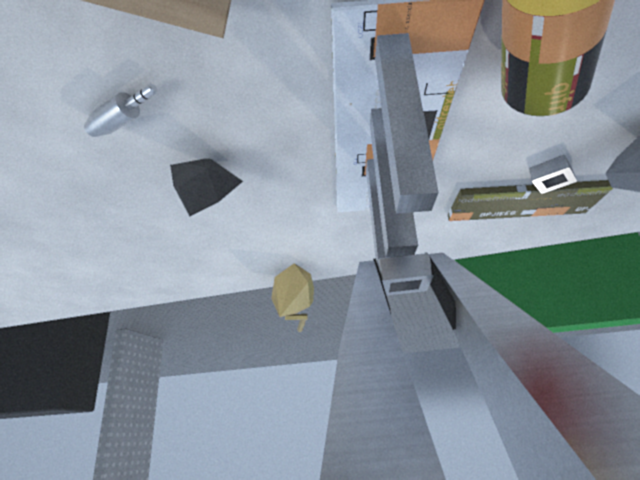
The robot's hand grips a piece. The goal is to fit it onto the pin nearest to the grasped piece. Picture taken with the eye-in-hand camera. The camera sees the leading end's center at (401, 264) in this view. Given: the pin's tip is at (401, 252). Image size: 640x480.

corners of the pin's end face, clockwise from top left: (388, 247), (418, 245), (413, 256), (385, 258)
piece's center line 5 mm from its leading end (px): (403, 278)
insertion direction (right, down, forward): [-0.05, -0.91, 0.42]
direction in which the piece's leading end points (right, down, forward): [-0.08, -0.90, 0.42]
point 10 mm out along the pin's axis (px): (405, 281)
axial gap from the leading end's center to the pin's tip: 0.31 cm

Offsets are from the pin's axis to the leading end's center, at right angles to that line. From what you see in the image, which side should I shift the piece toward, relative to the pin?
The right

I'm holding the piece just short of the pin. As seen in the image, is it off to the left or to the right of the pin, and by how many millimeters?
To the left, 0.6 mm

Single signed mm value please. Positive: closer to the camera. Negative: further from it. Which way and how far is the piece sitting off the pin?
-3.1

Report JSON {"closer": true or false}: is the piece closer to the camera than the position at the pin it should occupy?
{"closer": false}

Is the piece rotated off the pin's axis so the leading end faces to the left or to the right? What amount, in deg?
left, 2°

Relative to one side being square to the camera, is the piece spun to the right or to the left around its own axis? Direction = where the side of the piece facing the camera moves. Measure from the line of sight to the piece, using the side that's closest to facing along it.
right
